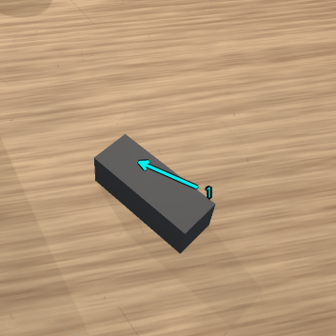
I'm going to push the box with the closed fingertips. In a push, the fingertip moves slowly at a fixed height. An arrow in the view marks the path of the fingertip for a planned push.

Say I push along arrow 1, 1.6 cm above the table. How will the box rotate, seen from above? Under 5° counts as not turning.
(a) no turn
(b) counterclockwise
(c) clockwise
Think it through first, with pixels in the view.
The push goes from (196, 187) to (139, 162).
In the view, it goes mostly left.
The center of mass is at (151, 191).
The push's line passes above the center of mass.
Pushing left, above the center of mass, turns it counterclockwise.
Answer: b
